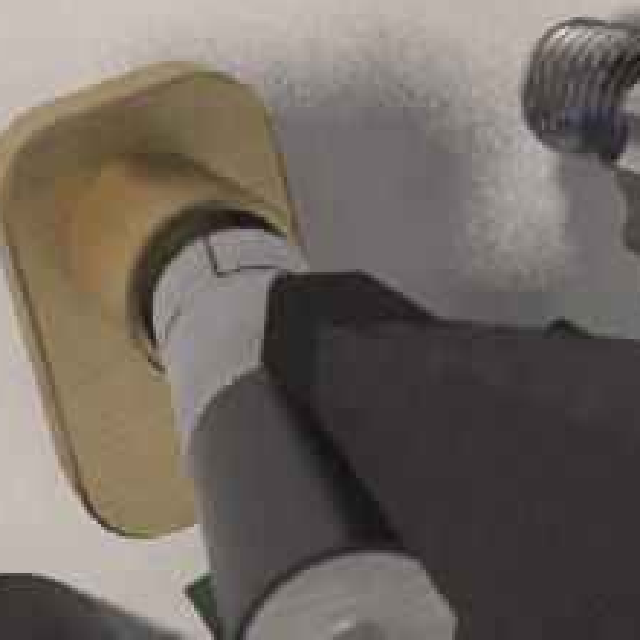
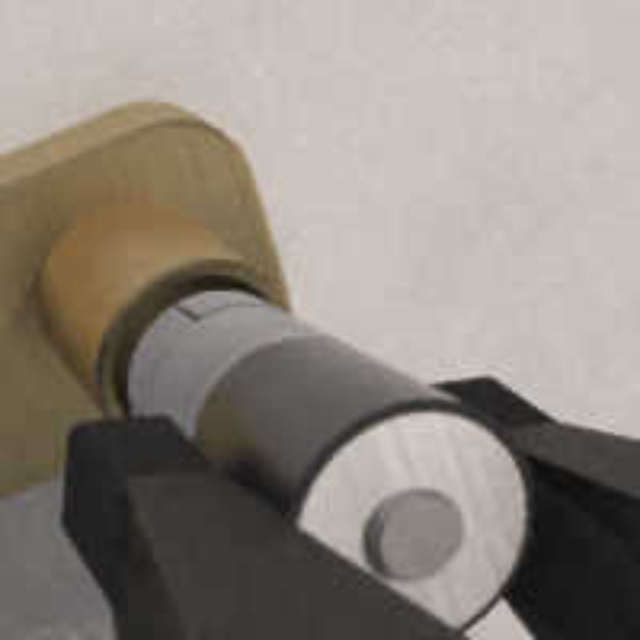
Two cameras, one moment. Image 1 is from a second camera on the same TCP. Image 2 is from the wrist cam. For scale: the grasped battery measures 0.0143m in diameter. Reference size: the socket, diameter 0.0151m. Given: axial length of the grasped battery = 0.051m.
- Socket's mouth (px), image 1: (219, 290)
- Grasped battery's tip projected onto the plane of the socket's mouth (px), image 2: (199, 362)
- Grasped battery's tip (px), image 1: (233, 302)
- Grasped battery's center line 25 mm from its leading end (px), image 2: (294, 439)
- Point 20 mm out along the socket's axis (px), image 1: (305, 360)
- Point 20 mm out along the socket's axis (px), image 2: (291, 452)
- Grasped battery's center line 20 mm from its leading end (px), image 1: (271, 410)
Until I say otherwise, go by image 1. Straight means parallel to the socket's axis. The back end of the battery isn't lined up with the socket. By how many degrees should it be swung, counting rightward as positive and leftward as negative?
+11°
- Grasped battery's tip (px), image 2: (215, 377)
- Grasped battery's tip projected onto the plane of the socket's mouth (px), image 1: (219, 290)
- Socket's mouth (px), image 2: (200, 362)
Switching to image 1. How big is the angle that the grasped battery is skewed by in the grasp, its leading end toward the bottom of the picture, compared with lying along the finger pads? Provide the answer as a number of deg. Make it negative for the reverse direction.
-8
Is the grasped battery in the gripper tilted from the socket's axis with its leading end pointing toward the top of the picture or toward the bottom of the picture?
Up
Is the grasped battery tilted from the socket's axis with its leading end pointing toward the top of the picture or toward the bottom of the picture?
Up
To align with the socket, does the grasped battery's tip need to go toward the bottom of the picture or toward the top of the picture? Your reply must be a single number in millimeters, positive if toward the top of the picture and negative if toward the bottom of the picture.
0
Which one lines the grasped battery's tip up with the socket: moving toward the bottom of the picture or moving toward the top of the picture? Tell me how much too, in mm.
0 mm
